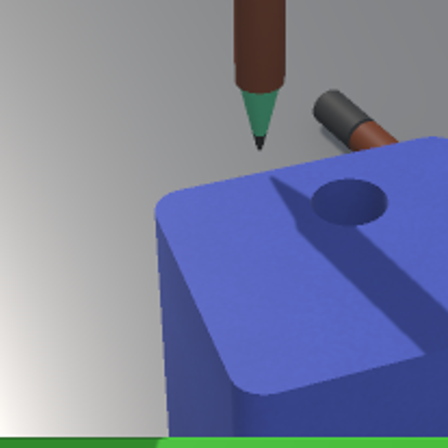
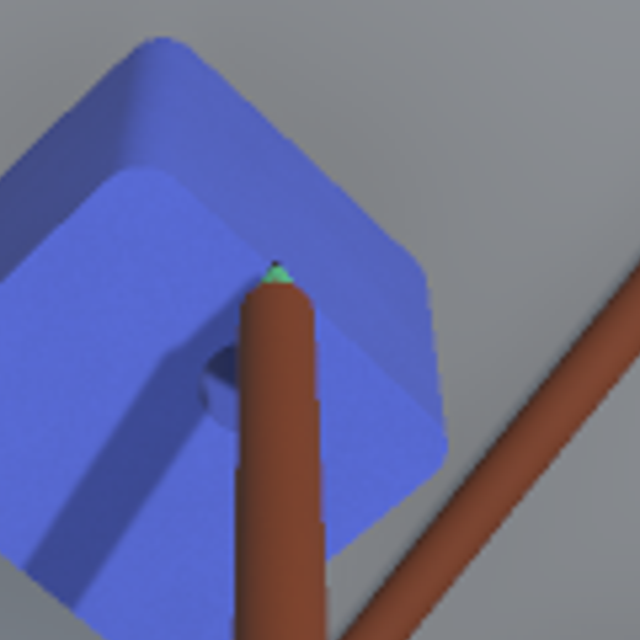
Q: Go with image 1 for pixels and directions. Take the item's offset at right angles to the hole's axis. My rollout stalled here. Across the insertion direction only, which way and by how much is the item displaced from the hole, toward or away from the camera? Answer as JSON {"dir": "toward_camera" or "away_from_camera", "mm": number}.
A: {"dir": "away_from_camera", "mm": 8.8}

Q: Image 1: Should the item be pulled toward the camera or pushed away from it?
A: pulled

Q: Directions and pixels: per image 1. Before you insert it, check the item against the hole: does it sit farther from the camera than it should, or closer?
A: Farther

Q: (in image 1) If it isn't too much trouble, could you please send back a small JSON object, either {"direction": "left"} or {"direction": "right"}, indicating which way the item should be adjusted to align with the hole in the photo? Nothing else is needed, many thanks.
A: {"direction": "right"}
